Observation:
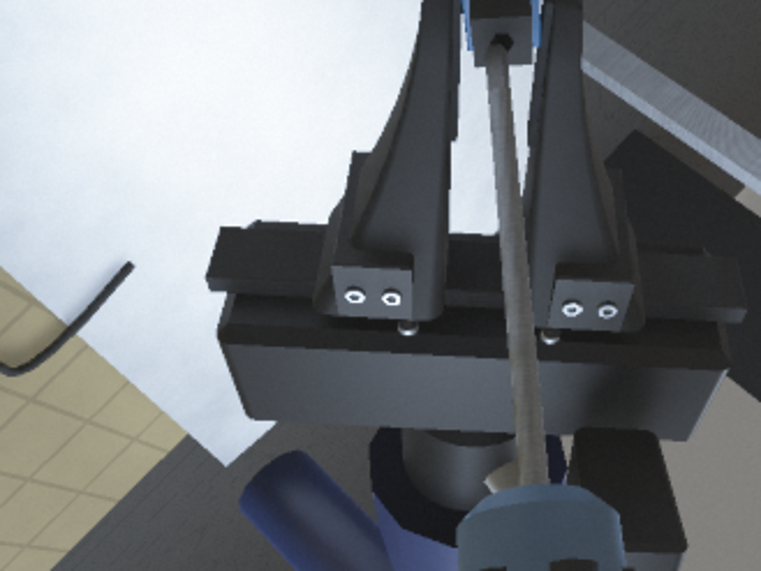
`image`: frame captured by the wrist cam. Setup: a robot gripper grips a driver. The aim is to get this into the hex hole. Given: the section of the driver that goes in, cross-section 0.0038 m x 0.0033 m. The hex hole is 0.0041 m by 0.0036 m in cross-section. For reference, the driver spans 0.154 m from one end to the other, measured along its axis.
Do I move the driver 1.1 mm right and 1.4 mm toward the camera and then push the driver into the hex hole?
Not yet. Tilt the driver's tail end 4 degrees left, pivoting on its tip. Then make that move, and guide it straight in.
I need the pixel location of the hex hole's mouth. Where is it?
(502, 42)
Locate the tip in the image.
(495, 52)
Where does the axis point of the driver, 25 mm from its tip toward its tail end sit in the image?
(506, 167)
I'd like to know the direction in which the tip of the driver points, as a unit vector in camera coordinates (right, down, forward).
[-0.07, -0.91, 0.40]
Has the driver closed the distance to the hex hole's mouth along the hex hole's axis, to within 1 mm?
yes
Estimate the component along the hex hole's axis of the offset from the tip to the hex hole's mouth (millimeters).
0.5
